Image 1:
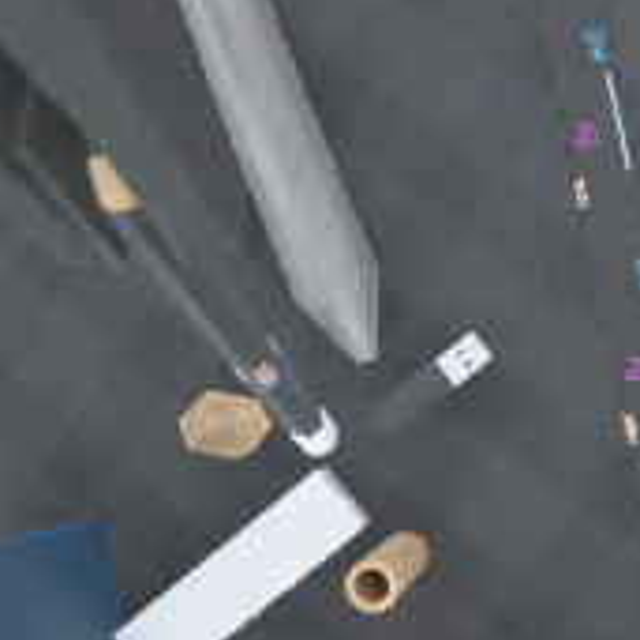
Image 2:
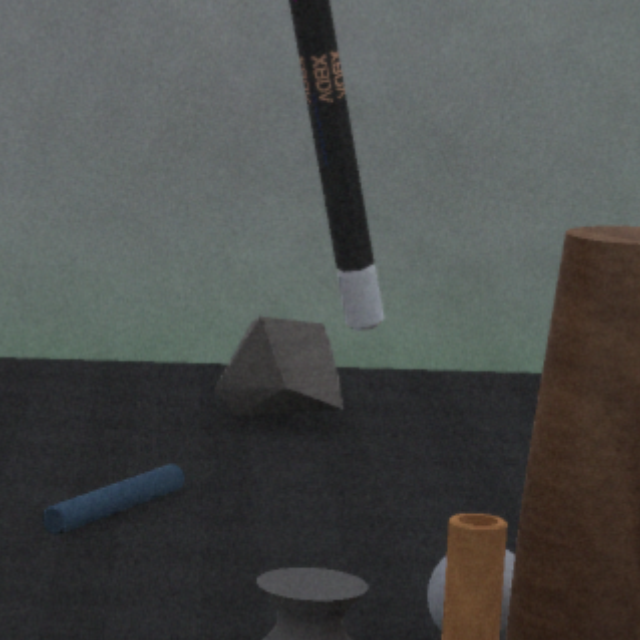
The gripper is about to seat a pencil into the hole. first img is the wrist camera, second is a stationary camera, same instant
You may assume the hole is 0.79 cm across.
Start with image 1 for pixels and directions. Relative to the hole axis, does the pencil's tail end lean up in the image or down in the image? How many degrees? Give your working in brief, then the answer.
Leading end at [319, 436]
50 mm back along its center line: [253, 354]
If it were straight, that would be at [249, 448]
The difference has a component of 93.9 px up in the image
At about 7.0 px/mm, that's 93.9 / 7.0 = 13.4 mm
Its tail end leans asin(13.4 / 50) = 16° that way, so its leading end points down in the image
Final answer: Up, 16°
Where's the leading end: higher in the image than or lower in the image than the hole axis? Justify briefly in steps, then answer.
Leading end at [319, 436], hole at [371, 586]
Gap along the axis ≈ 42.6 mm
Pushed straight in, it lands at [359, 430]
Its miss has a component of 156.0 px up in the image
Scale that way ≈ 4.64 px/mm
Offset = 156.0 / 4.64 = 33.6 mm
Final answer: Higher
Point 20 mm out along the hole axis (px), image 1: [355, 601]
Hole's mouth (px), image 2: [478, 520]
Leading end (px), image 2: [365, 325]
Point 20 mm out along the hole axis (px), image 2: [484, 422]
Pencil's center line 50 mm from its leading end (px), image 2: [320, 64]
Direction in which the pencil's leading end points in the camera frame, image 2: [0.22, 0.91, 0.35]
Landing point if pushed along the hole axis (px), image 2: [354, 545]
